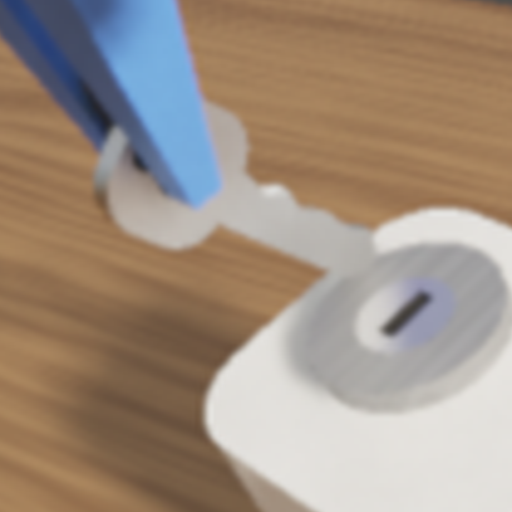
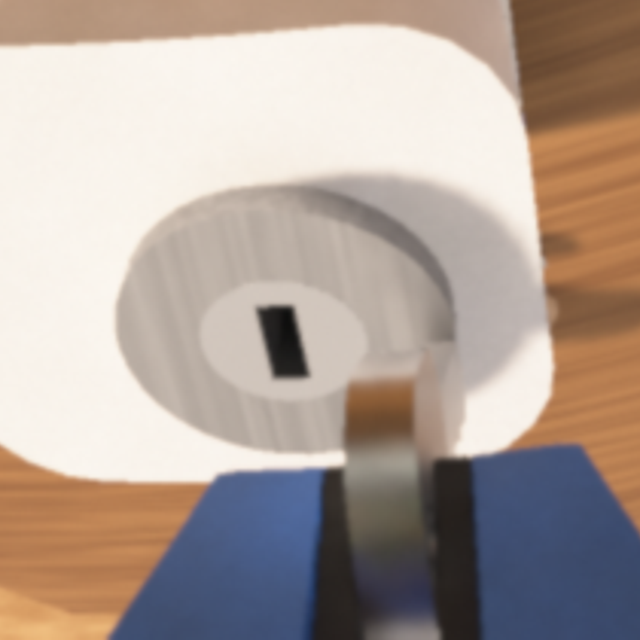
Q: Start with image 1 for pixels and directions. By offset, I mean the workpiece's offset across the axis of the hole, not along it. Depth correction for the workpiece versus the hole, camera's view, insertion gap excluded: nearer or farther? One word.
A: nearer
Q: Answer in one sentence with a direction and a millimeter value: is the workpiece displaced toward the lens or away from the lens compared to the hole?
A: It is displaced 14.1 mm away from the lens.
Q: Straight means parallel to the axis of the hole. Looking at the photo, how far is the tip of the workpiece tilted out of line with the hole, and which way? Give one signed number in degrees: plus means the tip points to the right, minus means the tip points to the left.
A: 26°
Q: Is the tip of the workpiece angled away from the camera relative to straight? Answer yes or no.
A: yes
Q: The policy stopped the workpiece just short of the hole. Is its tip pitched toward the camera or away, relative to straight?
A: Its tip is pitched away from the camera.
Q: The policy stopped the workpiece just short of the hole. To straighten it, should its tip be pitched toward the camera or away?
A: Its tip should be pitched toward the camera.
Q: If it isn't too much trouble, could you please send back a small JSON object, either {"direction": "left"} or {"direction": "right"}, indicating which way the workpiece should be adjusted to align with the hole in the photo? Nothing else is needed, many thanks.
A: {"direction": "right"}
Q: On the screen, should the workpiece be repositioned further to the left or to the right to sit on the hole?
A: It should be repositioned further to the right.
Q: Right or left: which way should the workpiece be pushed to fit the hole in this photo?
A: It should be pushed to the right.
